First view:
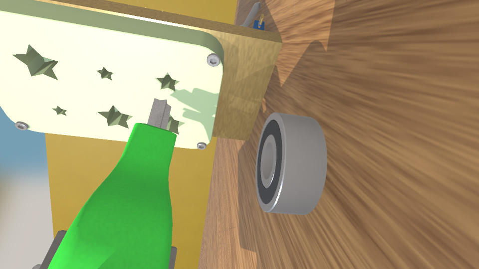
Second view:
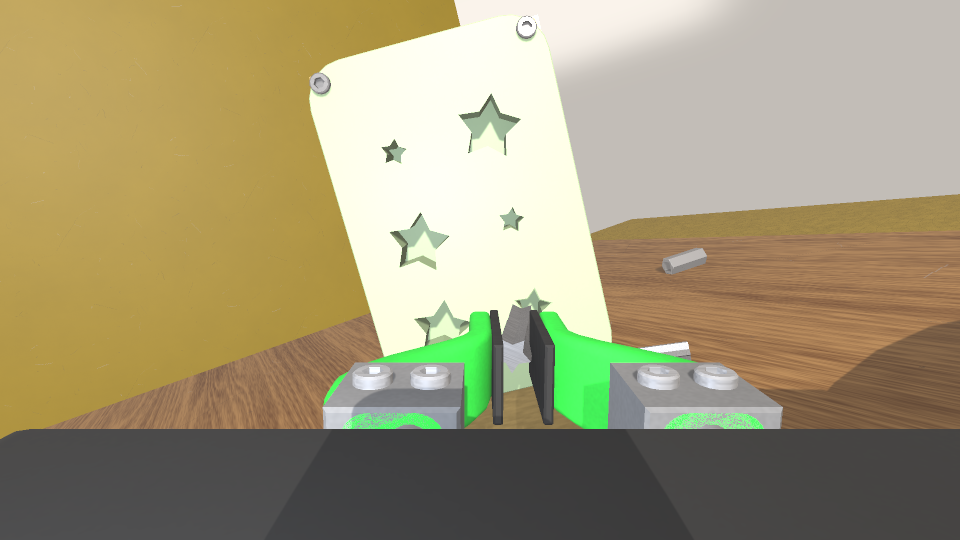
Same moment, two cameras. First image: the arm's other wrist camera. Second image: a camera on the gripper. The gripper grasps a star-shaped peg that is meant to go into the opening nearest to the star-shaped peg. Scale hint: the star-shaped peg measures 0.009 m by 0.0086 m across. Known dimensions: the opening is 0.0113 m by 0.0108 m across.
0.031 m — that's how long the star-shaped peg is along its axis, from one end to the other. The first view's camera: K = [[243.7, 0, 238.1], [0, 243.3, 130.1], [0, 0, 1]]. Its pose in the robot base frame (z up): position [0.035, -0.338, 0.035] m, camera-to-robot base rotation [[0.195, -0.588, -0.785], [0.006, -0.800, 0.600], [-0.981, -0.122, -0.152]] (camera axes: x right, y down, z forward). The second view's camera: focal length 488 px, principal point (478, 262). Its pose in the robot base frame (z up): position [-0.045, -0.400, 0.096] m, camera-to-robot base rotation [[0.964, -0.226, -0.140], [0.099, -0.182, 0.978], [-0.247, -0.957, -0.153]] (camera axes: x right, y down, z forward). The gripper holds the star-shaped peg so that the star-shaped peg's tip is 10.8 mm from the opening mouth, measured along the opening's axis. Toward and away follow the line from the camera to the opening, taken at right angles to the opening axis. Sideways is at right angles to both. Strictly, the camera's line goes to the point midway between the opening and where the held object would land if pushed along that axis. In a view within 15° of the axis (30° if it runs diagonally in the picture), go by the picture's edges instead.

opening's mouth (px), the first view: (167, 83)
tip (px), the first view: (161, 103)
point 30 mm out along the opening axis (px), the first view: (154, 126)
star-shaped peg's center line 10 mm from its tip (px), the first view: (157, 120)
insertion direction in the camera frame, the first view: [-0.01, -0.74, 0.67]
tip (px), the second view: (521, 316)
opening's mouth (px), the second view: (533, 307)
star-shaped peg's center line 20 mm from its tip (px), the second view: (516, 339)
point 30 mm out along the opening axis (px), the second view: (544, 336)
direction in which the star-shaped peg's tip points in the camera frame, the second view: [0.16, -0.19, 0.97]
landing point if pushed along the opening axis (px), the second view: (519, 307)
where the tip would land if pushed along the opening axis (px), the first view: (165, 89)
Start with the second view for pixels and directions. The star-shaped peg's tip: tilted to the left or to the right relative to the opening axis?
right
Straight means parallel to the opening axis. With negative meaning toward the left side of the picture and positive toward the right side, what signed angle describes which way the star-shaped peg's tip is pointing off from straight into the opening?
+9.0°
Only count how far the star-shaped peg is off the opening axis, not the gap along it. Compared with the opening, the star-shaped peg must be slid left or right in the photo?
Right
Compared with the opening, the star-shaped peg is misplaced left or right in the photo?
Left
